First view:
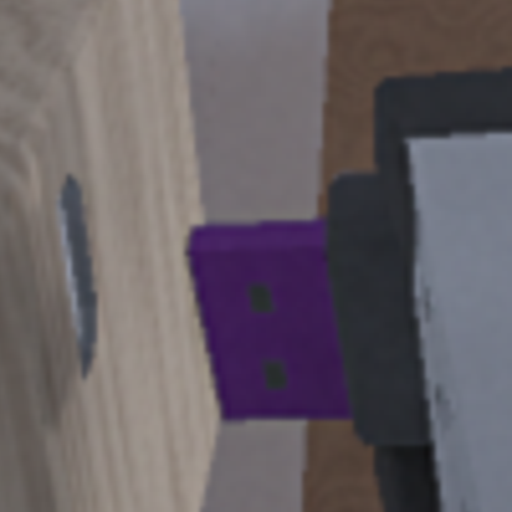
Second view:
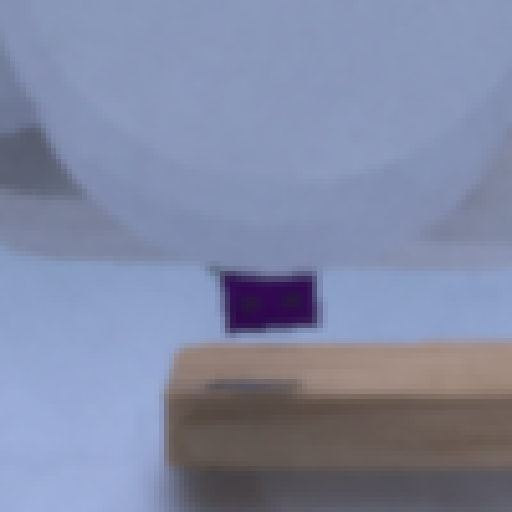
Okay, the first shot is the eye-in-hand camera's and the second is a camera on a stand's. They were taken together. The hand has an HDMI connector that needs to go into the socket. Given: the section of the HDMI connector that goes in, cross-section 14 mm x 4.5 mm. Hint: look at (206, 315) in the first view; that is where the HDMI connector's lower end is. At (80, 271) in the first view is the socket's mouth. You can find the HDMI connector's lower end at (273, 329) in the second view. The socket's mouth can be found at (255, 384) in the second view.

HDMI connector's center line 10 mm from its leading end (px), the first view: (359, 310)
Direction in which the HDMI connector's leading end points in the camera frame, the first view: [-0.97, 0.10, 0.24]
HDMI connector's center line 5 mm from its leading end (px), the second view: (270, 295)
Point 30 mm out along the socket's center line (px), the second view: (251, 182)
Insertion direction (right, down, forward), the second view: [0.03, 1.00, 0.07]
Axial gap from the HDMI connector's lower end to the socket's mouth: 0.83 cm
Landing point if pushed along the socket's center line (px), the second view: (274, 384)
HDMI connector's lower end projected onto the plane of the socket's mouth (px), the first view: (84, 308)
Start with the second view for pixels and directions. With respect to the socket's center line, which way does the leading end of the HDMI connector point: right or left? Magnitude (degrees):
Right, 4°
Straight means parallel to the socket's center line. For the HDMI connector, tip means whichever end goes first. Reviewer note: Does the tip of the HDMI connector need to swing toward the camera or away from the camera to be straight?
The tip needs to swing 3° away from the camera.
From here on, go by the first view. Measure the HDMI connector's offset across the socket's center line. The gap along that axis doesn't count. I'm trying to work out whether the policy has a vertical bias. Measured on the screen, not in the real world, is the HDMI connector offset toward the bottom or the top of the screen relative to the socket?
Bottom
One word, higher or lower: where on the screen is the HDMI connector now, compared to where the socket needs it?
lower
